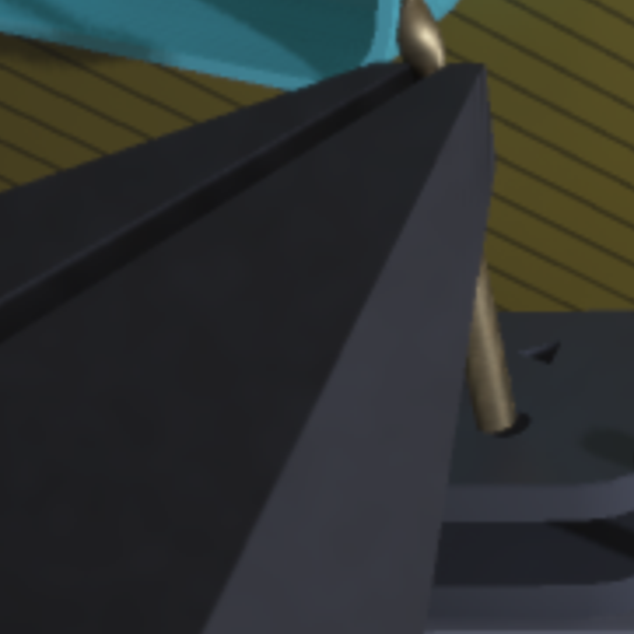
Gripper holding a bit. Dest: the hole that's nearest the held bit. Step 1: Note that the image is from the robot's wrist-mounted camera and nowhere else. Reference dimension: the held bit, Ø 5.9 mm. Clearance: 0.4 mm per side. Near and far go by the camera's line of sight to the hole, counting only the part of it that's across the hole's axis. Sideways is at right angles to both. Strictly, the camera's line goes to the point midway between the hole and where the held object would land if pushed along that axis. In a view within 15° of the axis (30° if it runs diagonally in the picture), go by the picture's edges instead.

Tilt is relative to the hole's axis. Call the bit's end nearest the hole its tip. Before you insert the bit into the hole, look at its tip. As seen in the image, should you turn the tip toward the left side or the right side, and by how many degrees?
The left side, 3 degrees

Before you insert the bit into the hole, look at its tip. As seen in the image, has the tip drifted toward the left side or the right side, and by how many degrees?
The right side, 3 degrees

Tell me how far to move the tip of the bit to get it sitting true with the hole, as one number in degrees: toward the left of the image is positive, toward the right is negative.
3°

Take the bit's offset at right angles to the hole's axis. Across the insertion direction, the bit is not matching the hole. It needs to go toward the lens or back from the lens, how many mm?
Back from the lens, 4.2 mm.

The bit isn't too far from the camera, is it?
No, it isn't.

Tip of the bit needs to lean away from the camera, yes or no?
Yes

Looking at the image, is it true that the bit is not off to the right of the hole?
Yes

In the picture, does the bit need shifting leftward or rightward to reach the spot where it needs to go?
It needs shifting rightward.
